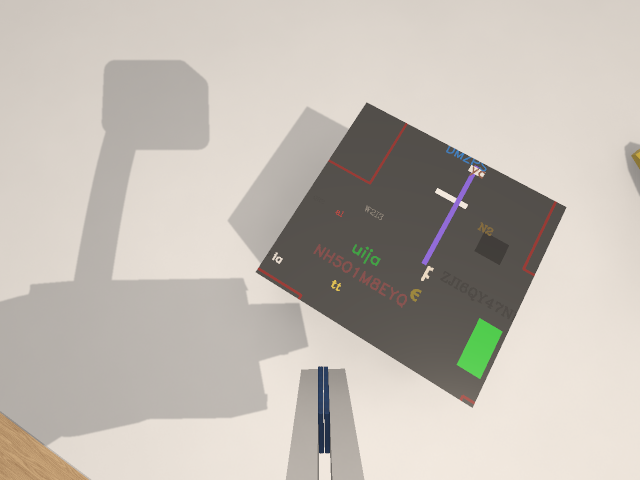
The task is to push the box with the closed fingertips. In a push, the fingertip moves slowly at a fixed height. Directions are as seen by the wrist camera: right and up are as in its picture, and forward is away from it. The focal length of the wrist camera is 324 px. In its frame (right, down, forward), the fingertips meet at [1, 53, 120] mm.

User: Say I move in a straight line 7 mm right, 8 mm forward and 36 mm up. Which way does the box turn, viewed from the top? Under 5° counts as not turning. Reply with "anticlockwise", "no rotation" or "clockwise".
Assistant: clockwise

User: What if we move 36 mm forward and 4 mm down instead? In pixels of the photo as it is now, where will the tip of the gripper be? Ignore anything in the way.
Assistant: [323, 360]

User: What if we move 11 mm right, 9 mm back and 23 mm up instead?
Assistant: [355, 329]
